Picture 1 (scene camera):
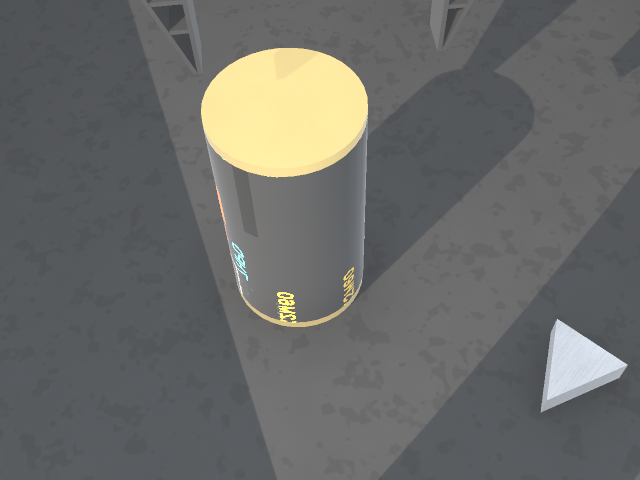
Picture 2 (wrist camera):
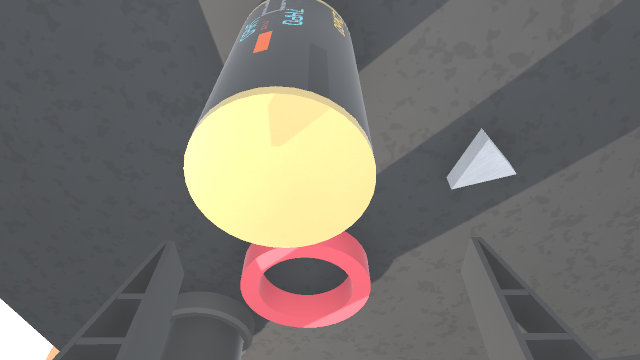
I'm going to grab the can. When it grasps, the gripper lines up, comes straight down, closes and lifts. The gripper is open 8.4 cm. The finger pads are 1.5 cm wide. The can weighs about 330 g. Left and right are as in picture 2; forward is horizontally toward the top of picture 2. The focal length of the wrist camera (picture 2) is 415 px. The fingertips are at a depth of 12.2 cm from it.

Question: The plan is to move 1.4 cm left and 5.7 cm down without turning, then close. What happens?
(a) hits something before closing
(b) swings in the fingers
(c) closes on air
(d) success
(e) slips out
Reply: d

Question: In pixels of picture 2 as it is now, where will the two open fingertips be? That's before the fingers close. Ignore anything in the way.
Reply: (182, 152) and (390, 150)

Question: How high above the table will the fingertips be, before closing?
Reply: 9.6 cm

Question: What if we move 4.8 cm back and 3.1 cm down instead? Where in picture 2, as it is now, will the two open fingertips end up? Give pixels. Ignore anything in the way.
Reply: (221, 281) and (420, 279)

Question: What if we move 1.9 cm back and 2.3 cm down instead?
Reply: (205, 246) and (436, 243)

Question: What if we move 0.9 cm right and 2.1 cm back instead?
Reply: (218, 301) and (478, 298)

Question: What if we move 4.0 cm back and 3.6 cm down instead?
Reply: (221, 259) and (421, 257)

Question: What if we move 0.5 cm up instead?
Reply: (176, 269) and (471, 266)

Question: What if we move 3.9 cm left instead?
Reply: (46, 258) and (333, 255)

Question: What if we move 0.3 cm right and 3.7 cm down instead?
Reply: (213, 181) and (444, 178)
